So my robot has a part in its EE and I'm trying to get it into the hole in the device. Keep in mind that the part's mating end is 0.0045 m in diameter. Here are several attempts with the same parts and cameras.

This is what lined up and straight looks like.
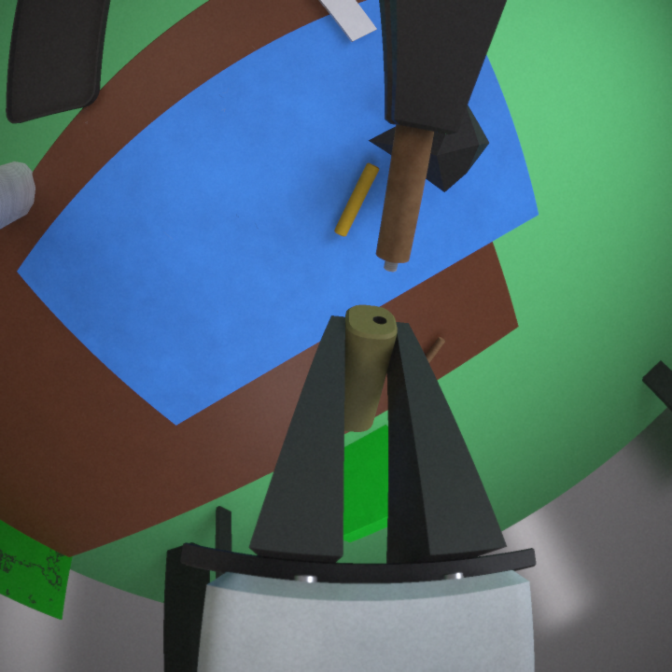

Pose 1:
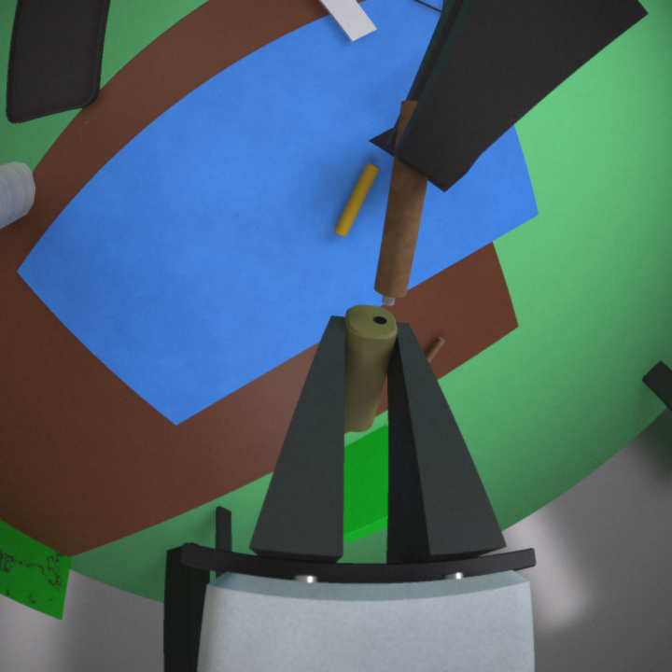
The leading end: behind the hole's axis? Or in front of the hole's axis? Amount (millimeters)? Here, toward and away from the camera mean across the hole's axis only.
1.8 mm in front
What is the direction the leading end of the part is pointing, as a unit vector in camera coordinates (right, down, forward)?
[-0.10, 0.85, 0.52]
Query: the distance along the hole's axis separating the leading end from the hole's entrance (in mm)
8.9
